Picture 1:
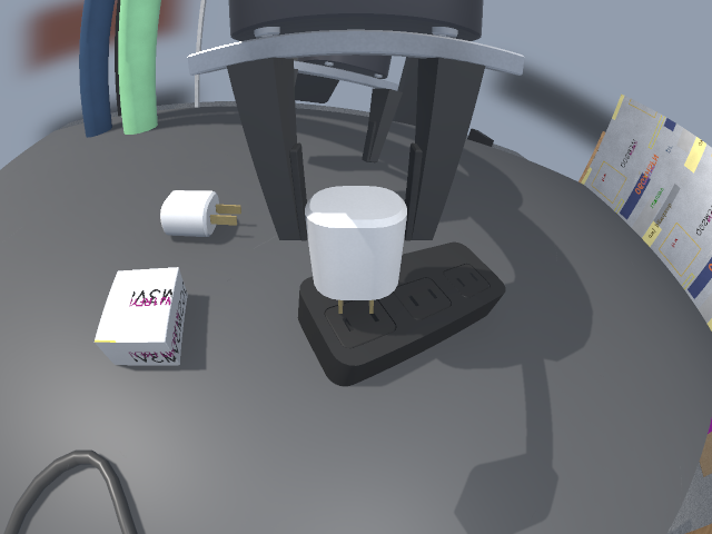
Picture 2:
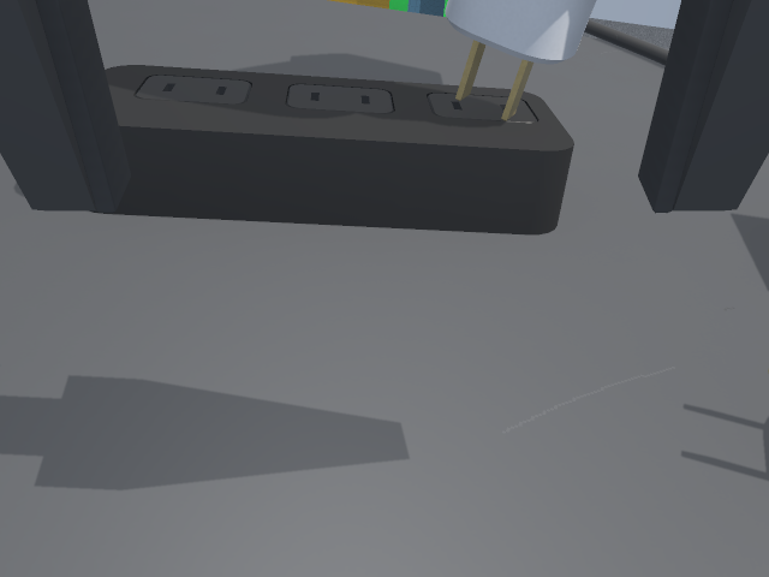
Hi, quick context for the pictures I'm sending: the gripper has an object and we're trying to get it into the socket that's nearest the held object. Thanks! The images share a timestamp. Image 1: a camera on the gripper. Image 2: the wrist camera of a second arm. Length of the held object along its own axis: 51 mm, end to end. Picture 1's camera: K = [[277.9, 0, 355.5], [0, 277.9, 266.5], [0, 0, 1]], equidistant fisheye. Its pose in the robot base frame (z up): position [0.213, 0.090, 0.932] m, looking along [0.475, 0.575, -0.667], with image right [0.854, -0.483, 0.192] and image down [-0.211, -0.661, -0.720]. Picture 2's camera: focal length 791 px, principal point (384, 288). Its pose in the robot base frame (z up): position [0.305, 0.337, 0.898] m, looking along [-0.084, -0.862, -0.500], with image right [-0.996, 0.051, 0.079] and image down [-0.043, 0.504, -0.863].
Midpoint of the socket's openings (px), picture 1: (360, 319)
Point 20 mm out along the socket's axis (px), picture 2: (492, 26)
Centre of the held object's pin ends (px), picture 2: (484, 107)
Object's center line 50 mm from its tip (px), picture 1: (356, 203)
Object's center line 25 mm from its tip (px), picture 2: (518, 8)
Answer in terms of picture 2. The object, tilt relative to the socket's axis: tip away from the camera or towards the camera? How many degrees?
Away, 5.0 degrees
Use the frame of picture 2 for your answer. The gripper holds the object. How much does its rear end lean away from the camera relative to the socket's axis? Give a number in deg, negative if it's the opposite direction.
-5.0
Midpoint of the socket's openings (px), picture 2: (481, 107)
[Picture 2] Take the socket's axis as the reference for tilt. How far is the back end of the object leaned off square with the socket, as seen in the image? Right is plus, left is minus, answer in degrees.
10.0°
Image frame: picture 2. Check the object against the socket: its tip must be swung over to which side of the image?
Right
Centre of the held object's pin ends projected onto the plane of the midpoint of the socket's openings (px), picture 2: (484, 113)
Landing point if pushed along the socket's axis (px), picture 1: (355, 310)
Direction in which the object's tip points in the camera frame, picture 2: [-0.24, 0.78, 0.58]
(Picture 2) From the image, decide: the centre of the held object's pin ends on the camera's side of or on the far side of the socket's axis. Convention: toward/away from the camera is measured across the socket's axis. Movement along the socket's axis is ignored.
Camera's side
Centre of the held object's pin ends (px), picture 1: (356, 308)
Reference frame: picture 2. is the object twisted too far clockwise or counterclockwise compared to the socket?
clockwise
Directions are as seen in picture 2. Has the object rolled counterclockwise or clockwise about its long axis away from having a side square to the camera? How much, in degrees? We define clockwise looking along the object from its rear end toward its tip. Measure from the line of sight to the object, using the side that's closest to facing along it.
Clockwise, 14.5 degrees
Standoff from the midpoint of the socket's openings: 1.5 mm
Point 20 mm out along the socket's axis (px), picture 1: (372, 288)
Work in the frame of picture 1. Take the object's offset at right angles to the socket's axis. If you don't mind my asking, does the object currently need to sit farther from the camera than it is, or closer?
closer
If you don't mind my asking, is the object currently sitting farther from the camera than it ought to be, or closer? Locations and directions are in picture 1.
farther
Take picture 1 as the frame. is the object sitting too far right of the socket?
no
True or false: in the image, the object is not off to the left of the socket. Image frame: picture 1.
False
